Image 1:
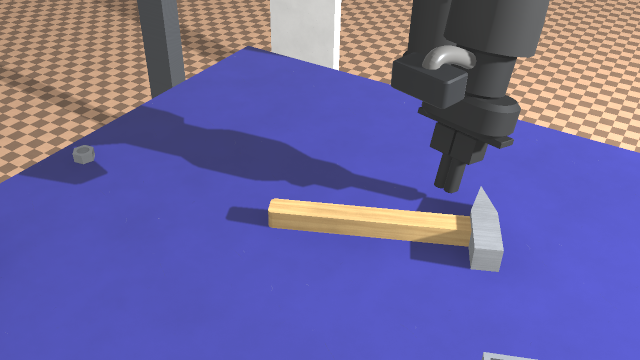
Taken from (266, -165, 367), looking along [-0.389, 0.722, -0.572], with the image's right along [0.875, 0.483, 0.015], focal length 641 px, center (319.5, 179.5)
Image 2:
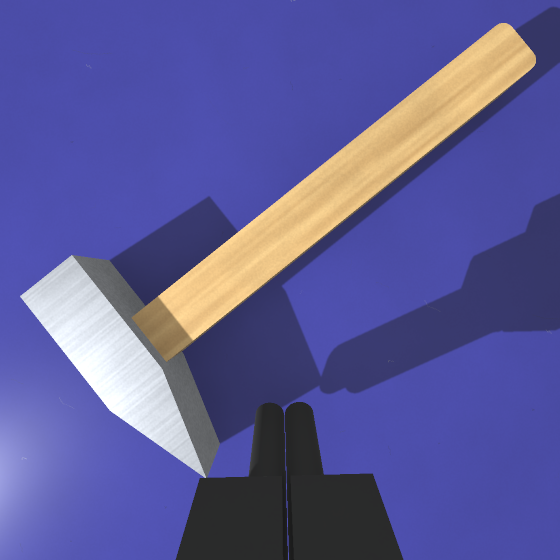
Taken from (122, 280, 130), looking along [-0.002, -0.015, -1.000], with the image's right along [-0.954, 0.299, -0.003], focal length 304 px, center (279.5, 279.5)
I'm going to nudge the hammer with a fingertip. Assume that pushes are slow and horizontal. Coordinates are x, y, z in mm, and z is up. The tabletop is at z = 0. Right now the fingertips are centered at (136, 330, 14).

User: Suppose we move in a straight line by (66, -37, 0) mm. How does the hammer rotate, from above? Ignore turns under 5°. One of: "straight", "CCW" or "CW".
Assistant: CW
